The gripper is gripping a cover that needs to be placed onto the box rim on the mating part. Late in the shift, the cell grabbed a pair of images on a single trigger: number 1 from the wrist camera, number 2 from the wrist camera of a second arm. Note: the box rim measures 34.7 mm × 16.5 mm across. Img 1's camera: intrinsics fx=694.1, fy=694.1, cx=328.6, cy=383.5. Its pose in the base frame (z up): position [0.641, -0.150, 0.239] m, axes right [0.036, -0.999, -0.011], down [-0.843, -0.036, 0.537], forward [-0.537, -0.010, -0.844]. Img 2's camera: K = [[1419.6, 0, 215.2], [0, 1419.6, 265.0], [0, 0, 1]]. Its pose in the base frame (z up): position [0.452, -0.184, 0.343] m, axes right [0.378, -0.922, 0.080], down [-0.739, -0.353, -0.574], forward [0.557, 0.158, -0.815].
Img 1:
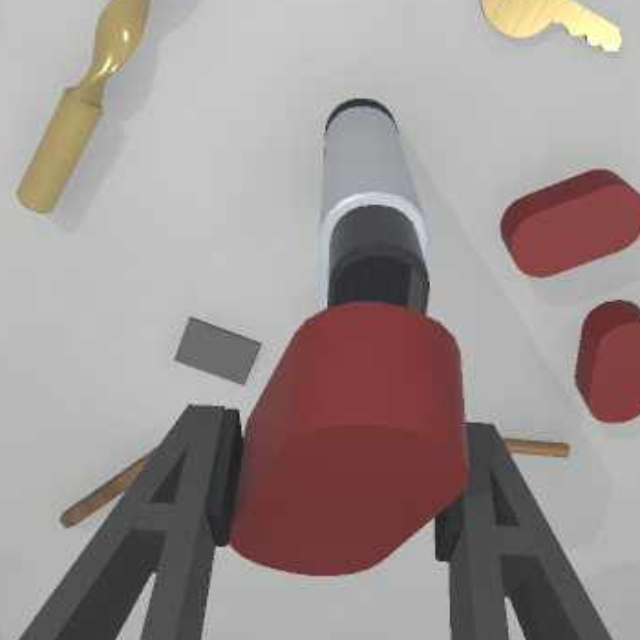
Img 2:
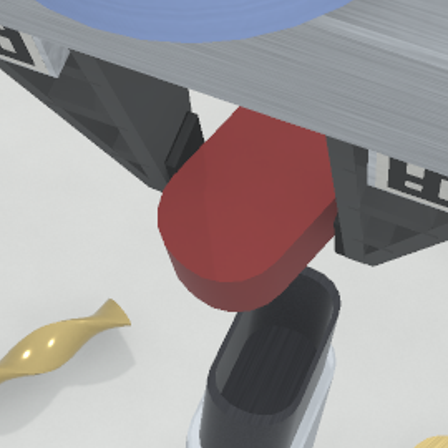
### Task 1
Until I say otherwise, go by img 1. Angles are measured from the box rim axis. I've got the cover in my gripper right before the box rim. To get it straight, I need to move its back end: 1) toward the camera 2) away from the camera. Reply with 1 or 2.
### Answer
1

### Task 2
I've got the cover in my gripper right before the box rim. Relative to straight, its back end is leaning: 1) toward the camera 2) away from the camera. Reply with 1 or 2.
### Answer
2

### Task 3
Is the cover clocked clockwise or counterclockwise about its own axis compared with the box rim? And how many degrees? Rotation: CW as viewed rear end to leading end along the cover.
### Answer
Clockwise, 20°

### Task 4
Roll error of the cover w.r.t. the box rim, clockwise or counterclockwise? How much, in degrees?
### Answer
Clockwise, 20°

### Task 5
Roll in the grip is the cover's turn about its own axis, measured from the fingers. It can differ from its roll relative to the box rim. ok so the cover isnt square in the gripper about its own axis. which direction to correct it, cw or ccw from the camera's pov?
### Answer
ccw

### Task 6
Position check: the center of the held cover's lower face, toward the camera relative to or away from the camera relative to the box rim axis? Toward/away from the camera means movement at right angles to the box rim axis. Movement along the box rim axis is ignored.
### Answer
Toward

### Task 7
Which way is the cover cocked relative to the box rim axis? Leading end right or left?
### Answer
Right

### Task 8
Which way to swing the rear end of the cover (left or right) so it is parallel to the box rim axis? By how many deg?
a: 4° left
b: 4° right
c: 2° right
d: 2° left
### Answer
b
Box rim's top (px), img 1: [374, 340]
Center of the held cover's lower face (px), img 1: [343, 400]
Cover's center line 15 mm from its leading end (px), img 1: [337, 501]
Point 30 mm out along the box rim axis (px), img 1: [384, 448]
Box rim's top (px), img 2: [275, 340]
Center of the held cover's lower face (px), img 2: [275, 207]
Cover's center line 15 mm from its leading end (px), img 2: [269, 173]
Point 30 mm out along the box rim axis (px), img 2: [297, 239]
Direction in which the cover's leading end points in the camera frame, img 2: [0.09, 0.30, 0.95]
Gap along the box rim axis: 27.8 mm
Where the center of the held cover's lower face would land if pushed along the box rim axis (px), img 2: [257, 302]
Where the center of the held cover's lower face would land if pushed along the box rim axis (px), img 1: [342, 307]

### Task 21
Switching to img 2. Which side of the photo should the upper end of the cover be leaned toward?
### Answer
The right.

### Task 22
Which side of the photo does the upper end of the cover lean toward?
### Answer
The left.
